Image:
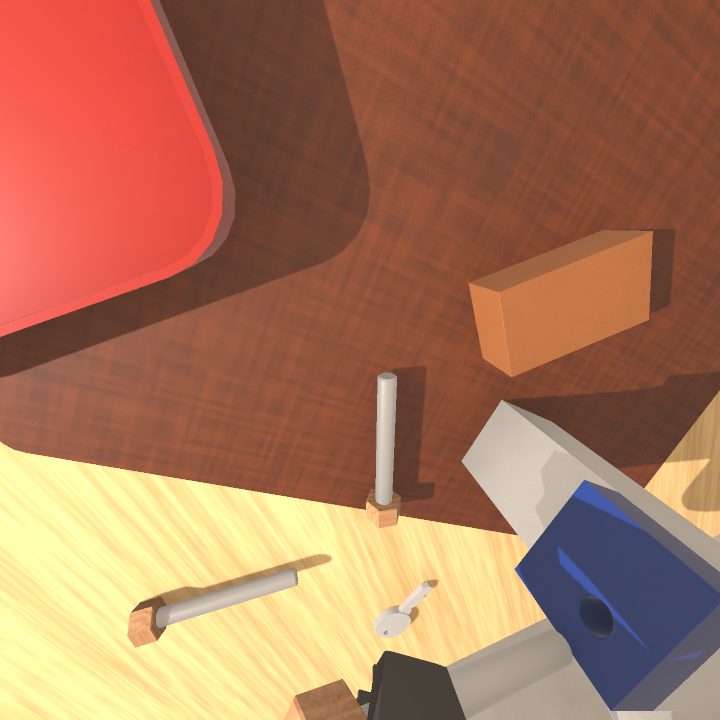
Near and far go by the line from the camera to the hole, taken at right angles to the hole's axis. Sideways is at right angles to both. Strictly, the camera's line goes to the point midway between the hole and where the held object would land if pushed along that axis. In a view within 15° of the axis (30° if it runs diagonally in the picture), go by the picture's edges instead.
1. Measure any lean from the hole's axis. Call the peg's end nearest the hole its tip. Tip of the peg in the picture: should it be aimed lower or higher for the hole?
lower
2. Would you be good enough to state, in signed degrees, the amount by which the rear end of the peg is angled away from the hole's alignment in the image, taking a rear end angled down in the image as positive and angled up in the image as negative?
+14°
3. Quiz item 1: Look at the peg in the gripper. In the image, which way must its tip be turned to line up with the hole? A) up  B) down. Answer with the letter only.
B
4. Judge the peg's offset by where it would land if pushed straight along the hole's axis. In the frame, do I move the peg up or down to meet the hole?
up
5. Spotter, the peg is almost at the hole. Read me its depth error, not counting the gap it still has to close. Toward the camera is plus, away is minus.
-11.4 mm
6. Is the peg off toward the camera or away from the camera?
away from the camera
